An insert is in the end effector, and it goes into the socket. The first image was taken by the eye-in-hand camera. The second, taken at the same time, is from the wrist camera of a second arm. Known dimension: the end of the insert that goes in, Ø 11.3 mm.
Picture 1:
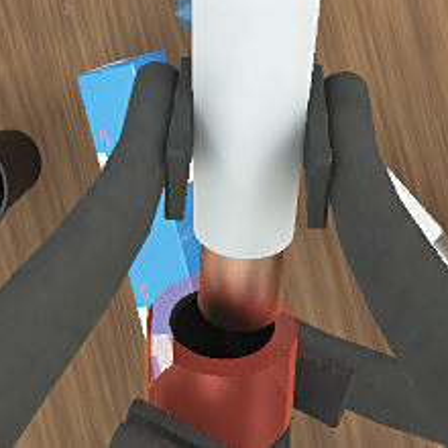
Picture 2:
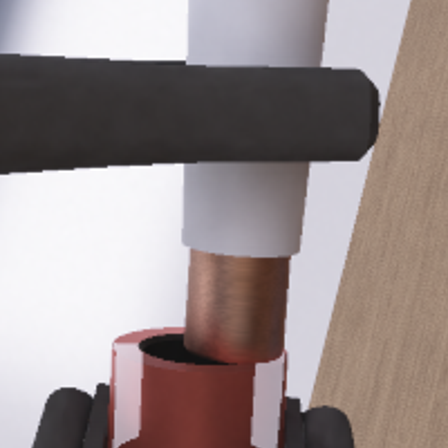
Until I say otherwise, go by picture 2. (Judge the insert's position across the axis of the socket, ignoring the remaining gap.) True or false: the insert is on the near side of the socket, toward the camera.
True
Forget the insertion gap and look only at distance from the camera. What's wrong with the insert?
Too close to the camera.
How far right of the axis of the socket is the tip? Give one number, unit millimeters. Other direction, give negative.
3.8
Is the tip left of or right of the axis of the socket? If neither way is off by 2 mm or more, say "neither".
right
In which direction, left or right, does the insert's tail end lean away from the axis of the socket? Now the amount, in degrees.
right, 1 degree
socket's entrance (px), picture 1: [222, 321]
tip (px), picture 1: [239, 305]
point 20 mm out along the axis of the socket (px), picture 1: [227, 191]
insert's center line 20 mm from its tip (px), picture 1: [246, 175]
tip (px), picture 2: [233, 350]
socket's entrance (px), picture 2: [199, 348]
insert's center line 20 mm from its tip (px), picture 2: [245, 176]
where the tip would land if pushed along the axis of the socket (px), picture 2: [233, 352]
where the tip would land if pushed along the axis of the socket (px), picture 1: [239, 306]
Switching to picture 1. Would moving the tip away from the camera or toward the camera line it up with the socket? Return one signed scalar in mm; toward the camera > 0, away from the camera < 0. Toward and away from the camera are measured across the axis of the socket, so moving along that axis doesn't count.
3.2
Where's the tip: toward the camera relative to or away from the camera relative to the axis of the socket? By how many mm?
away, 3.2 mm
